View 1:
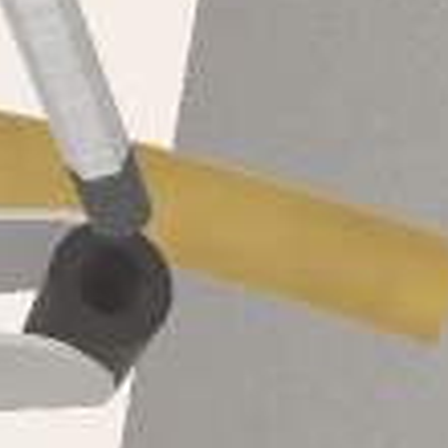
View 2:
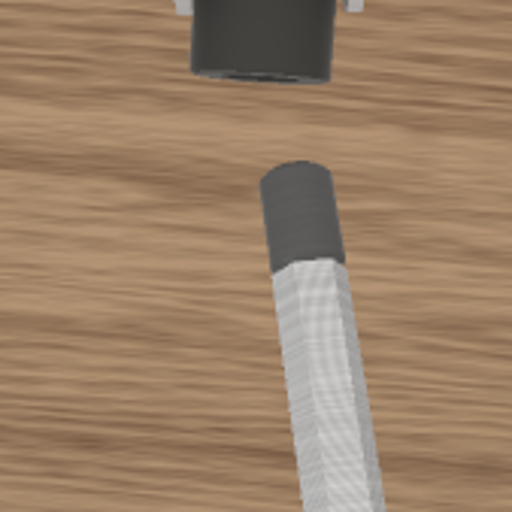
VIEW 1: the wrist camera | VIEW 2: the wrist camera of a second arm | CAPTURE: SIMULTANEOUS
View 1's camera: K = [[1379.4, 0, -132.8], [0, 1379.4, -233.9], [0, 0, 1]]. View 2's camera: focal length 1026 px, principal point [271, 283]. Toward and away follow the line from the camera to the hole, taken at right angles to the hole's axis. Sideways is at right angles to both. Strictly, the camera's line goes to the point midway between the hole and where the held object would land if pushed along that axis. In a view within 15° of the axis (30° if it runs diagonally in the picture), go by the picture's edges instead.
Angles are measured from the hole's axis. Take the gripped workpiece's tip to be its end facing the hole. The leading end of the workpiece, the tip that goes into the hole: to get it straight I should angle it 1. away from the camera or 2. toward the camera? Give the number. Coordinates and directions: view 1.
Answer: 1
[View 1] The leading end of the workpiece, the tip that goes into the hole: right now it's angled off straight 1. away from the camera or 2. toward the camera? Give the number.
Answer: 2
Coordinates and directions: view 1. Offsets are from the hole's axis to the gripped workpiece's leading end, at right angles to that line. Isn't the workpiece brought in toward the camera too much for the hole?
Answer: No
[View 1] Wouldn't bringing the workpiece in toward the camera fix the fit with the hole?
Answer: Yes
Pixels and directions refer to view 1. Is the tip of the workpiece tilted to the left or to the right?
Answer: The tip is tilted to the right.
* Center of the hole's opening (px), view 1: [111, 280]
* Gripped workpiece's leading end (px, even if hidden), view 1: [121, 214]
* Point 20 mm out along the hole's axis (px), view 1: [134, 238]
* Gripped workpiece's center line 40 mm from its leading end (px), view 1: [52, 37]
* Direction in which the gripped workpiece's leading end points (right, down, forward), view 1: [0.34, 0.80, 0.50]
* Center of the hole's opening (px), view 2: [260, 78]
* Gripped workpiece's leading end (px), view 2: [294, 174]
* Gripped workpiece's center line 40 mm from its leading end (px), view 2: [336, 456]
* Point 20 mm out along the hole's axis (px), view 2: [251, 220]
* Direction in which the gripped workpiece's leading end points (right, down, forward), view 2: [-0.13, -0.93, 0.33]
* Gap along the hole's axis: 13 mm
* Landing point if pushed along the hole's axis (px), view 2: [300, 79]
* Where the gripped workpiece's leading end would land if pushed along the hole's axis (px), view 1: [106, 243]
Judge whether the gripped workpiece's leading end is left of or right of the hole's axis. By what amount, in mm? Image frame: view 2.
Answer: Right, 6 mm
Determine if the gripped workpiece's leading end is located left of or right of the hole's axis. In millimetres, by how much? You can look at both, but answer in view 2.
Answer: Right, 6 mm
